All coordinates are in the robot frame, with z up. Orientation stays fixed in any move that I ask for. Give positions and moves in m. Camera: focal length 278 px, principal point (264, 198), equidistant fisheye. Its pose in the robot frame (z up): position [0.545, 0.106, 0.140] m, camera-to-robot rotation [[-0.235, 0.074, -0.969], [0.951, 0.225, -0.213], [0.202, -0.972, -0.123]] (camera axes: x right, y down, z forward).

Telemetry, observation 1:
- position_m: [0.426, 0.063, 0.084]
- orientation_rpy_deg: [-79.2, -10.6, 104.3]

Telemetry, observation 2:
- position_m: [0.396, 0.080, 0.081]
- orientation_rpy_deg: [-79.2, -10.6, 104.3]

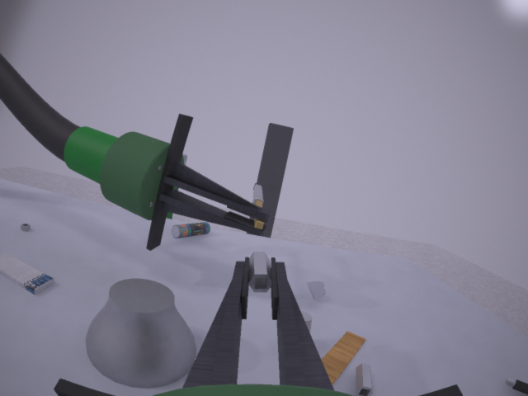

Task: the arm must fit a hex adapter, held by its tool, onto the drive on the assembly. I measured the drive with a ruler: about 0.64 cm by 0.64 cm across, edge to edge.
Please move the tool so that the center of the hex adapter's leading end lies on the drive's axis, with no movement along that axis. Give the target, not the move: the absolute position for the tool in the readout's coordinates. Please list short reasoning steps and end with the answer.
Now at [0.396, 0.080, 0.081]
Move by [0.000, 0.001, 0.000]
x: 0.396 + 0.000 = 0.396
y: 0.080 + 0.001 = 0.081
z: 0.081 + 0.000 = 0.081
So: [0.396, 0.081, 0.081]
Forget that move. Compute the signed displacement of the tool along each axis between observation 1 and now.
[-0.030, 0.017, -0.003]
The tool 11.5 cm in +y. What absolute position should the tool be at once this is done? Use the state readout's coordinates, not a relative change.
[0.396, 0.195, 0.081]
